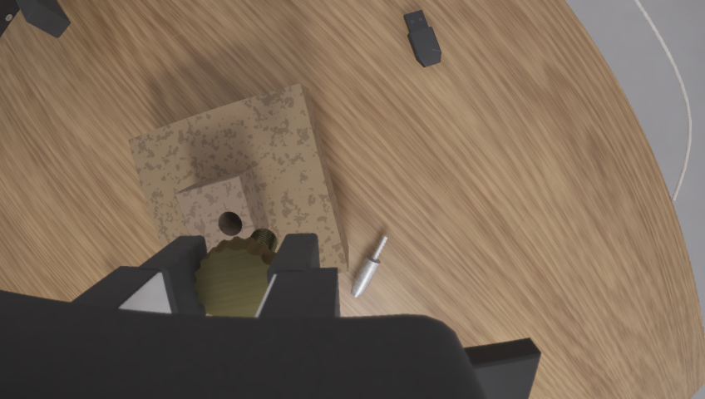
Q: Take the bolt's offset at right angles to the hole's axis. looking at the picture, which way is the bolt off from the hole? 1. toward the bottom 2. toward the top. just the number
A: 1

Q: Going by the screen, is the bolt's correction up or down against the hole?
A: The correction is up on the screen.

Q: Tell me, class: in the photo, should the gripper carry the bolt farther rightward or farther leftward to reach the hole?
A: It should carry it farther leftward.

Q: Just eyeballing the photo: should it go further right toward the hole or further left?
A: It should go further left.

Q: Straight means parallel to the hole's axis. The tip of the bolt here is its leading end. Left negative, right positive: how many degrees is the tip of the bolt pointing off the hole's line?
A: -2°
